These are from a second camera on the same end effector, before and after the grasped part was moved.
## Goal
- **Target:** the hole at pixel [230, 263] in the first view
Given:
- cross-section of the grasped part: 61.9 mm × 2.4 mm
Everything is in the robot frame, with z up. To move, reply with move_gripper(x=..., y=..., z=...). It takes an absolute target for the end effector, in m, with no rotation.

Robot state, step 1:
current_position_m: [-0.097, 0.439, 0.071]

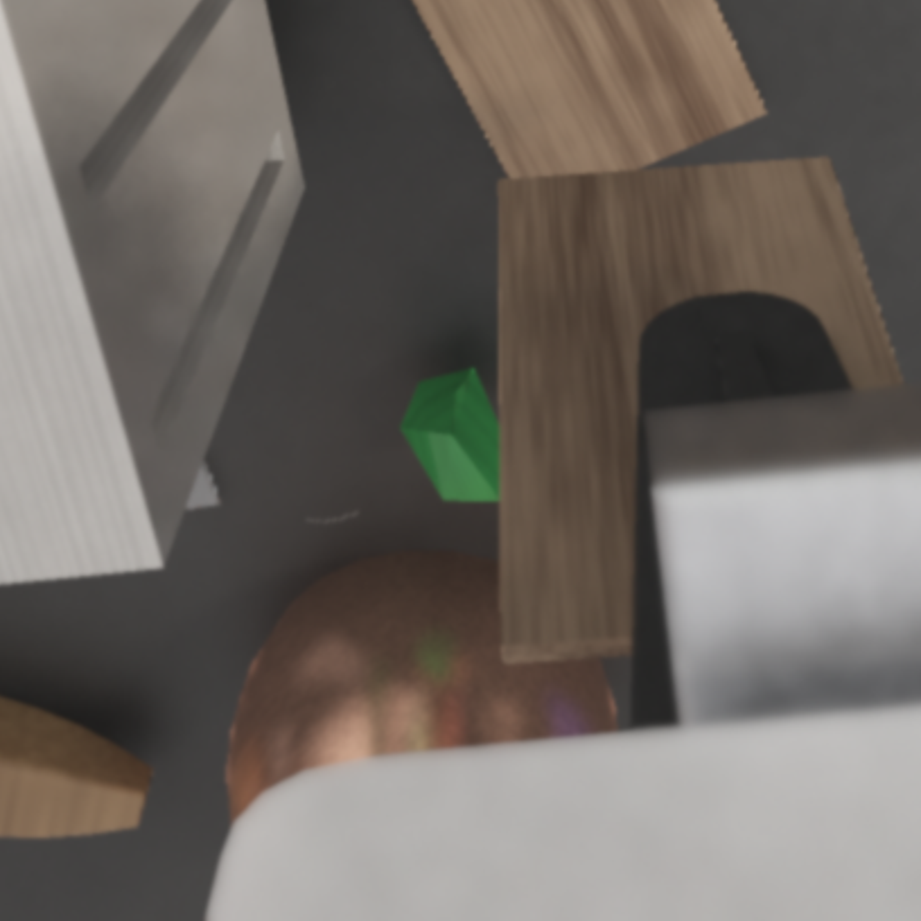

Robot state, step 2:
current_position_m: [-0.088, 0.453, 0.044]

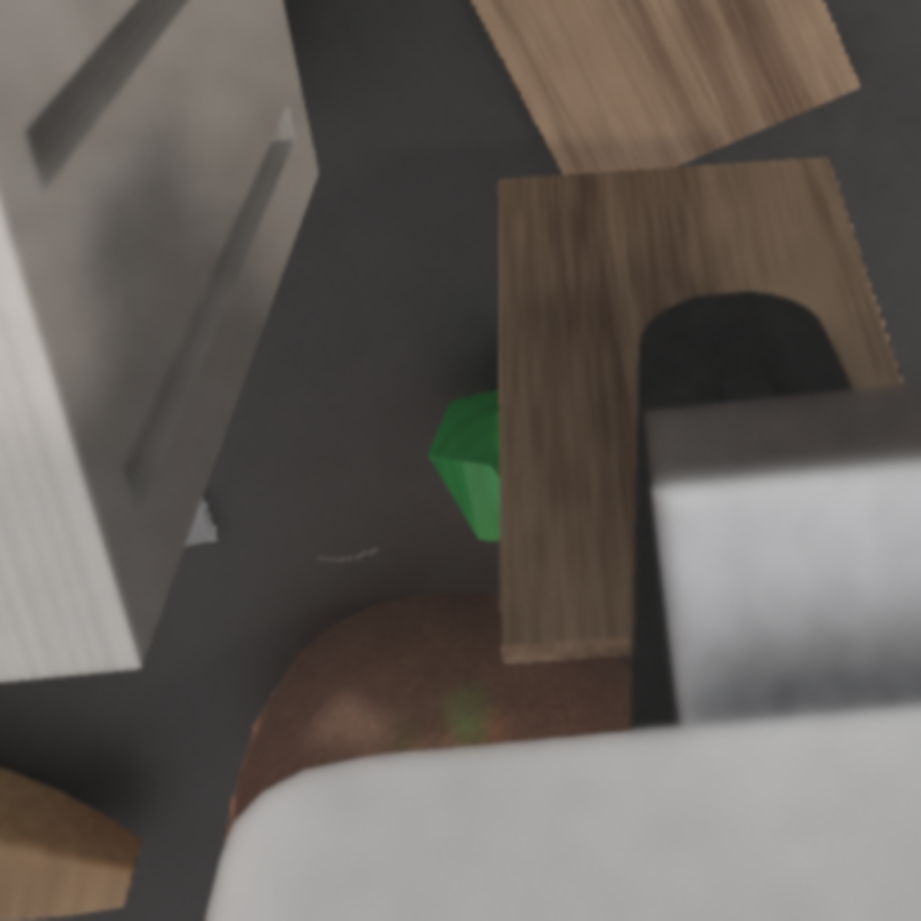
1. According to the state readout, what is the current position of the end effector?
[-0.088, 0.453, 0.044]
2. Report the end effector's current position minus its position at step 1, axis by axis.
[0.009, 0.014, -0.027]
